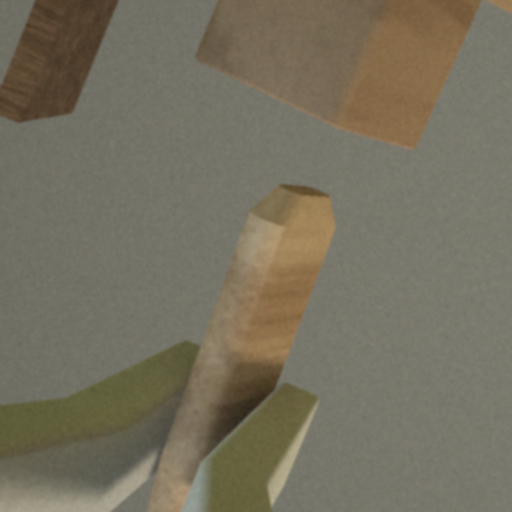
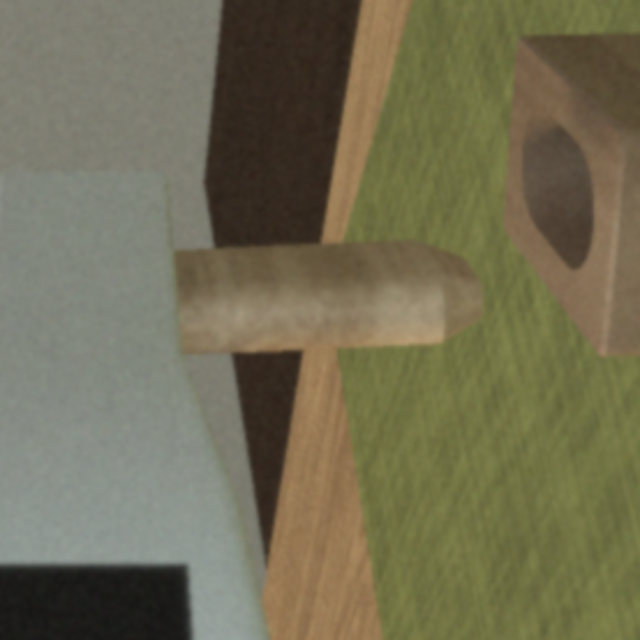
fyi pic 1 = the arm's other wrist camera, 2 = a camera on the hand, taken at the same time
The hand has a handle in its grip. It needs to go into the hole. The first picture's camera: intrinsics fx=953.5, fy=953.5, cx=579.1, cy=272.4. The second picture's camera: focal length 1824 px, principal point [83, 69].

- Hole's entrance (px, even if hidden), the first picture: [314, 109]
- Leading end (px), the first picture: [305, 190]
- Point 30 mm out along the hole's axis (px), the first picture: [229, 305]
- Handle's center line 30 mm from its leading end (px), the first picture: [228, 397]
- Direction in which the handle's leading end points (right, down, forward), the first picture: [0.38, -0.91, -0.14]
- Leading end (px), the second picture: [471, 287]
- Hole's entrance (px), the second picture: [555, 186]
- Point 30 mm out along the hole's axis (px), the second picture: [235, 194]
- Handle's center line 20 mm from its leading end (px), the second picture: [248, 297]
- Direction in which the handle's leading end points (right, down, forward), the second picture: [1.00, -0.04, 0.01]
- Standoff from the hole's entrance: 9.6 mm
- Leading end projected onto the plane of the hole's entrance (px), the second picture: [576, 284]
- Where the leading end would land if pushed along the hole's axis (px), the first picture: [334, 122]

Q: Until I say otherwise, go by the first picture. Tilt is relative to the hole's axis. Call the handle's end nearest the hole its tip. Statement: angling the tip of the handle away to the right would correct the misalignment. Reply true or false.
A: true

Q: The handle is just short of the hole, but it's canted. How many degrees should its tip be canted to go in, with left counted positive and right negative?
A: -3°

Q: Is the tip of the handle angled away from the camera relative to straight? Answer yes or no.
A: no

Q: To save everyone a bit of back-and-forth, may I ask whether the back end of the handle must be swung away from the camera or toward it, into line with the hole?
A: Toward

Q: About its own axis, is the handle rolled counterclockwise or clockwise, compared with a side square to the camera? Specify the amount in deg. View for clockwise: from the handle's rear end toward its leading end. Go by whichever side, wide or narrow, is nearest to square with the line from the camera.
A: Counterclockwise, 30 deg

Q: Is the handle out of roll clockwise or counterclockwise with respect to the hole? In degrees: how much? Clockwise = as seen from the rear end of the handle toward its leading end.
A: Counterclockwise, 6 deg

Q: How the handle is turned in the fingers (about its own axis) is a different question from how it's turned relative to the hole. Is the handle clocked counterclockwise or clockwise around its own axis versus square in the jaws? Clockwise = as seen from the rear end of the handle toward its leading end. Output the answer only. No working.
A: Counterclockwise

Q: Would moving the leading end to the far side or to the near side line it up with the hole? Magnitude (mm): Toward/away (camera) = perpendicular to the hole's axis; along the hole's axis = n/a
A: Far side, 9.5 mm

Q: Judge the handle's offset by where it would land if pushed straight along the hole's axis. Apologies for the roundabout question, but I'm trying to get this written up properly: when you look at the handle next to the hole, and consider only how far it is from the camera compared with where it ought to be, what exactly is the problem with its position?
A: It's too close to the camera
